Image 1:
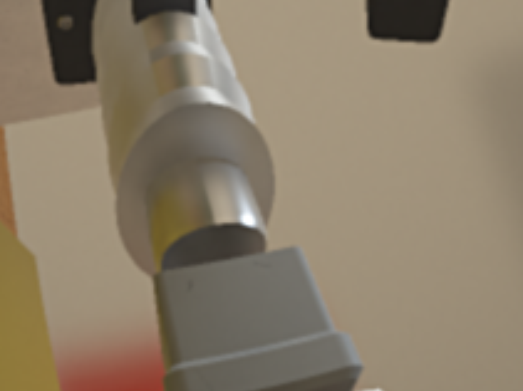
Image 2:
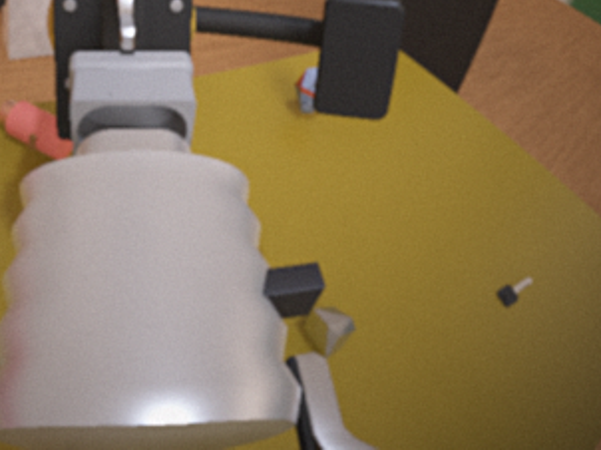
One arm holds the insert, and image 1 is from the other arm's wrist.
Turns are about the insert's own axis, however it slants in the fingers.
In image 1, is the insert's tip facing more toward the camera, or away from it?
Toward
